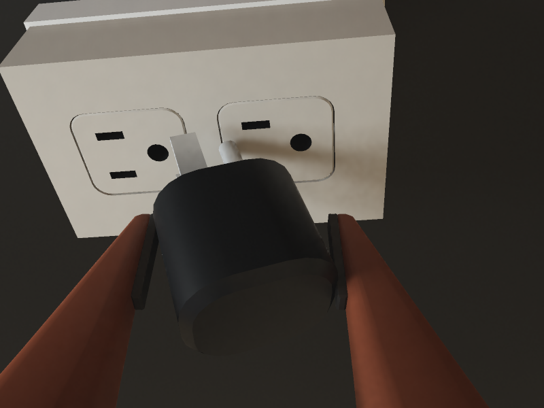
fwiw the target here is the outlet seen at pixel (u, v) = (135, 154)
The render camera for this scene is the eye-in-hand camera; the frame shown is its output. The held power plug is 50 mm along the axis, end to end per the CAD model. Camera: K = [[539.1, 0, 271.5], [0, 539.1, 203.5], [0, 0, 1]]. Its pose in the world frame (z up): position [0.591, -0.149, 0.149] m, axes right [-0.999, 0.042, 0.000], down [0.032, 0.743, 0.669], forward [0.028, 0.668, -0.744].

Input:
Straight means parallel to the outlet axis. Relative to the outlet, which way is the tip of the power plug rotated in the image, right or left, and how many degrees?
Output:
Left, 19.0 degrees

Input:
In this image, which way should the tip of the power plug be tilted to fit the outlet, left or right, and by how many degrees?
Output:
Right, 19.0 degrees

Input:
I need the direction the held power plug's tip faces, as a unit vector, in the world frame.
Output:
[0.30, -0.12, -0.95]

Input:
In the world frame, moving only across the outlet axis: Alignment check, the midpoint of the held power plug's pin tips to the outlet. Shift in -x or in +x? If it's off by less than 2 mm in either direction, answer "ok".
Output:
+x

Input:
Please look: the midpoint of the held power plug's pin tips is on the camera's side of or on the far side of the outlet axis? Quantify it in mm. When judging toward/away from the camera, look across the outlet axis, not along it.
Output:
Camera's side, 9 mm

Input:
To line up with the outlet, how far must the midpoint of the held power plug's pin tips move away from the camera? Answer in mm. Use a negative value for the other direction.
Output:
9

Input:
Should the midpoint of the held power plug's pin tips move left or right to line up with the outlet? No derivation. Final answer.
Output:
Left

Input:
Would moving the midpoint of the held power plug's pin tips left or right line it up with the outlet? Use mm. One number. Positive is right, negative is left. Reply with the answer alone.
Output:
-17

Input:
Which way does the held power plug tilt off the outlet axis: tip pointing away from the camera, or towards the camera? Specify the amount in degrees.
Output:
Towards, 0.3°

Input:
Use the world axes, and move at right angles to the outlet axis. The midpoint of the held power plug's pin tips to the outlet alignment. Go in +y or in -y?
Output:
+y

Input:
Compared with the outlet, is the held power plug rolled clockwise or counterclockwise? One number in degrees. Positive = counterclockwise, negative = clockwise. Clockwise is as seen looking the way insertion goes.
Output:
-5.1

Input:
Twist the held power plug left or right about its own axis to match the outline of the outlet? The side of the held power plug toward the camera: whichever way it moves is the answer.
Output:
Left

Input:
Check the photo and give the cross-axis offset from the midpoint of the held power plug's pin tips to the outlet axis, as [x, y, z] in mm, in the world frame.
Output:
[18.7, 2.3, 0.0]

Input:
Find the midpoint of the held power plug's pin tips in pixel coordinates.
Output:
(204, 151)

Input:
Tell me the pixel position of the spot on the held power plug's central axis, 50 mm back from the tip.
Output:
(263, 315)

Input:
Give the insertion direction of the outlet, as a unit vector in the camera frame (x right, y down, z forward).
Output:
[0.00, -0.67, 0.74]

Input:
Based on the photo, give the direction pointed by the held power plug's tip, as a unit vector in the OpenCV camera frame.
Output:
[-0.31, -0.71, 0.63]

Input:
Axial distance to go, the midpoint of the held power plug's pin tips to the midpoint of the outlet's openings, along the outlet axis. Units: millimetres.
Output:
3 mm

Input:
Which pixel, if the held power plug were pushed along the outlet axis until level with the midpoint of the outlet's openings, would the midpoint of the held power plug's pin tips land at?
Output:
(205, 145)

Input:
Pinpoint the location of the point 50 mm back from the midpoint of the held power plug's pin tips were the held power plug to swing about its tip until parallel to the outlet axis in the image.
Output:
(180, 310)
